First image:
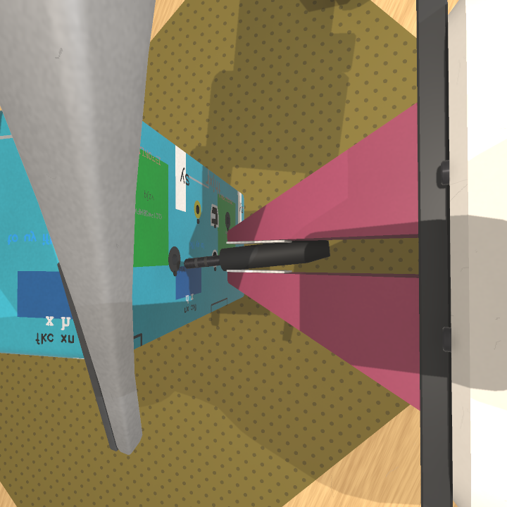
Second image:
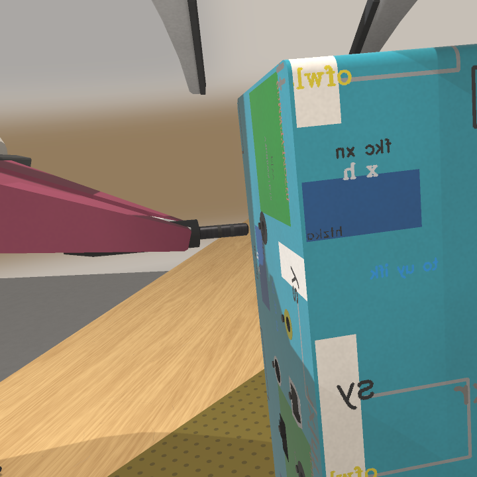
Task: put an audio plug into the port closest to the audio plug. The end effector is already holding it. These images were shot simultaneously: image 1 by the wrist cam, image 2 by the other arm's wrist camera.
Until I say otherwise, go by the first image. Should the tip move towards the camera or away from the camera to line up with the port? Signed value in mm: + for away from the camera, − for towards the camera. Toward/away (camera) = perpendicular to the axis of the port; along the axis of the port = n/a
0

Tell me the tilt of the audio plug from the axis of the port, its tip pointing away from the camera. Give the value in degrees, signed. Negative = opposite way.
3

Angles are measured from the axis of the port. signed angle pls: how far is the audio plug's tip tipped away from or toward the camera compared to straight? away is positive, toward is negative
+3°

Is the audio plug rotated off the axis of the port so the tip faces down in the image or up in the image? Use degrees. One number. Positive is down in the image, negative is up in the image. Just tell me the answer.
6

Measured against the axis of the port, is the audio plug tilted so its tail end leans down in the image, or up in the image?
Up

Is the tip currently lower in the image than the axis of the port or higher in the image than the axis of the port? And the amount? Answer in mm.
1 mm lower
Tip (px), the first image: (185, 263)
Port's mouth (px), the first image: (174, 259)
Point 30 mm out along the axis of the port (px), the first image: (259, 259)
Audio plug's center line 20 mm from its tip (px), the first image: (240, 258)
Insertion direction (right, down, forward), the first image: [-0.98, 0.01, 0.22]
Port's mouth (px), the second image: (263, 228)
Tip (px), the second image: (247, 228)
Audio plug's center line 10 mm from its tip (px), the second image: (212, 232)
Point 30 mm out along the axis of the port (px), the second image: (153, 242)
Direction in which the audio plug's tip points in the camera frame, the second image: [0.97, -0.09, 0.23]
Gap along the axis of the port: 4 mm
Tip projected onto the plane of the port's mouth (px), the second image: (262, 227)
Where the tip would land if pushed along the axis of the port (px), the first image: (174, 263)

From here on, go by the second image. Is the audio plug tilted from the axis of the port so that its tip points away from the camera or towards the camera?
Away

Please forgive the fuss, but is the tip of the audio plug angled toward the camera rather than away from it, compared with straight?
No

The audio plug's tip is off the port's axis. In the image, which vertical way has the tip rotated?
Down

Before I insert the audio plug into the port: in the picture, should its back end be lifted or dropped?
Dropped
